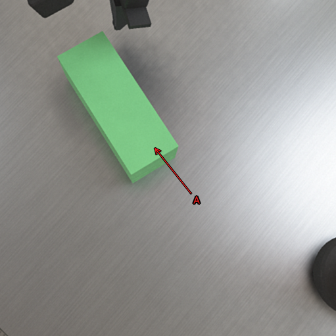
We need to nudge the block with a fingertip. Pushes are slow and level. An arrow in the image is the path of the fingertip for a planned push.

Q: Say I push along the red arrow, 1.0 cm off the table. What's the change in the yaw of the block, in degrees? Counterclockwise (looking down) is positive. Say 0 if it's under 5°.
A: 0
